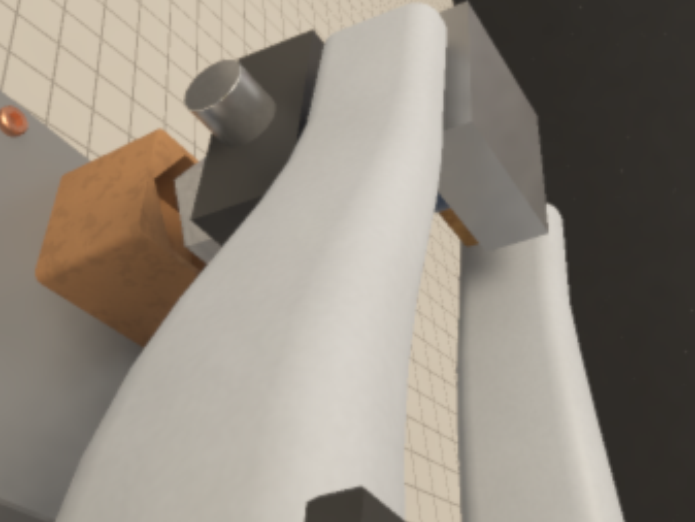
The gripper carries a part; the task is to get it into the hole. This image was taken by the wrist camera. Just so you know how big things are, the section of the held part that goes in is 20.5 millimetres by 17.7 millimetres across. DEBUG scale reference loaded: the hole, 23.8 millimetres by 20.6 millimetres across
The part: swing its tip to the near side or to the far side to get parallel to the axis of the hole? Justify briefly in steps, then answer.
If it were straight, the part would be seen about 60° from end-on
It's seen about 56° from end-on
Its tail end leans 60 - 56 = 4° to the near side, so its tip points to the far side
=> Near side
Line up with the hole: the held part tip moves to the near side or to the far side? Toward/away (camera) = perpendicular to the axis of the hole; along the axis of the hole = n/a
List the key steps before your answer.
Tip at x=216, y=217, hole at x=201, y=218
Gap along the axis ≈ 10.4 mm
Pushed straight in, it lands at x=161, y=242
Its miss has a component of 47.1 px to the near side
Scale that way ≈ 3.54 px/mm
Offset = 47.1 / 3.54 = 13.3 mm
=> Far side
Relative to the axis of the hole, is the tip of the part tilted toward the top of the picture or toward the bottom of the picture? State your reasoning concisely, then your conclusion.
Tip at x=216, y=217
30 mm back along its center line: x=389, y=158
If it were straight, that would be at x=387, y=140
The difference has a component of 17.4 px toward the bottom of the picture
At about 6.92 px/mm, that's 17.4 / 6.92 = 2.5 mm
Its tail end leans asin(2.5 / 30) = 5° that way, so its tip points toward the top of the picture
=> Up
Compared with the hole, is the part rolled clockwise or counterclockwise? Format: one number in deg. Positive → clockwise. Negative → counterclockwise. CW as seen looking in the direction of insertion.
0
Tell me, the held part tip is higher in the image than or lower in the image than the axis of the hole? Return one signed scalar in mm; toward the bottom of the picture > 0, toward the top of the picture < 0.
0.8
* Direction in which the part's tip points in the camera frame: [-0.91, 0.31, 0.26]
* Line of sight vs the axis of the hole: 59 degrees
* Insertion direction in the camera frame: [-0.90, 0.40, 0.20]
